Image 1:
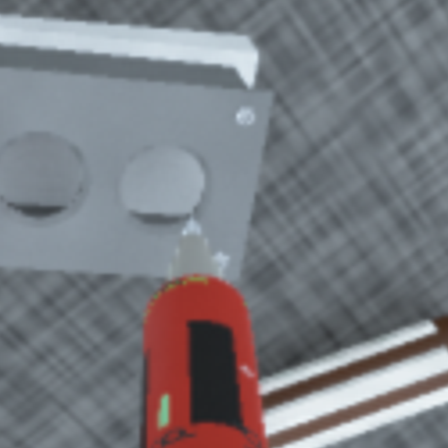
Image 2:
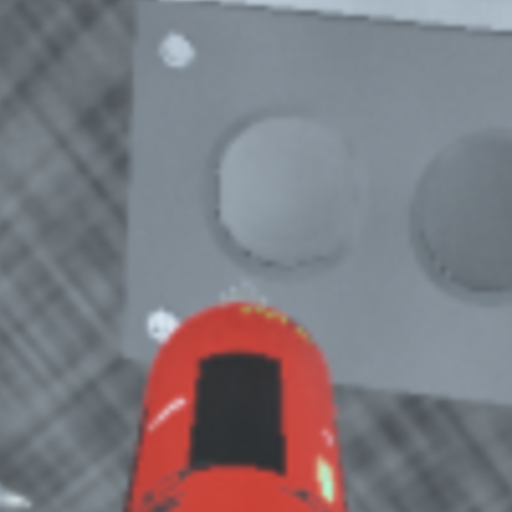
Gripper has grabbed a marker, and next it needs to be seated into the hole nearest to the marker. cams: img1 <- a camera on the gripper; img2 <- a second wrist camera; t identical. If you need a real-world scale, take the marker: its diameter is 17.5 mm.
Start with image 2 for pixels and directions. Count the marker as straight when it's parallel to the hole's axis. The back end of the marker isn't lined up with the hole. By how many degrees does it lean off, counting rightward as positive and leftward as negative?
+7°

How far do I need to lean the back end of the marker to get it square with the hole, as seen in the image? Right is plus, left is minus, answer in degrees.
-7°

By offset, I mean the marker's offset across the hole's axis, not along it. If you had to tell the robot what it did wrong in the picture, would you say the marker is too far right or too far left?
I'd say it's too far left.

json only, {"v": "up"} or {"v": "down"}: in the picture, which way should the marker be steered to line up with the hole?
{"v": "up"}

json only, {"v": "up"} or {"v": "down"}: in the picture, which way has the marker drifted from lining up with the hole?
{"v": "down"}
